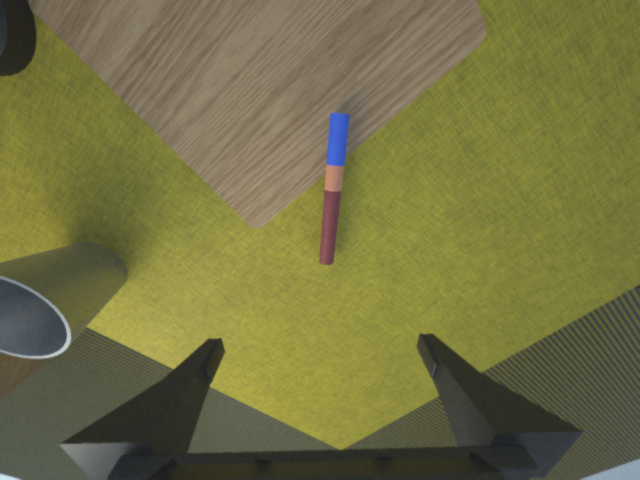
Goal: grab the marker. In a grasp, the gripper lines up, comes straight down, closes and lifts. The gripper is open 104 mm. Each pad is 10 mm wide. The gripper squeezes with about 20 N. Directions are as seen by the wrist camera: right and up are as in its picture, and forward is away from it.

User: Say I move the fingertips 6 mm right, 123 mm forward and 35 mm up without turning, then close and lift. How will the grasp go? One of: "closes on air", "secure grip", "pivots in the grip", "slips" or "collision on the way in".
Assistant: secure grip

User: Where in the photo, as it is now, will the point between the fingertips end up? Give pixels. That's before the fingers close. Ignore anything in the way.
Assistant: (326, 258)

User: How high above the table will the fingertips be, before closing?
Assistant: 7 mm

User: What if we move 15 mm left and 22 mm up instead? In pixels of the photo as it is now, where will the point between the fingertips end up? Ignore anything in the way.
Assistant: (292, 301)

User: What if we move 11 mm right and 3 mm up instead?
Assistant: (340, 337)

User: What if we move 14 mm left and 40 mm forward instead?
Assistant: (301, 316)

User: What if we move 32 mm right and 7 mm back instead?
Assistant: (384, 348)
